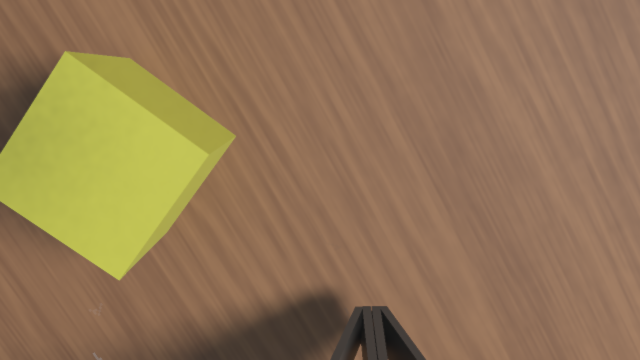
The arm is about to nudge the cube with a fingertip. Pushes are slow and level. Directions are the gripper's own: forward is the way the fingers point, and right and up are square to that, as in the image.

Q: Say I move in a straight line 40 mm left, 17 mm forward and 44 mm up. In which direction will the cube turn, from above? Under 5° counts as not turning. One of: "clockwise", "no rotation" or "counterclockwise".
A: counterclockwise
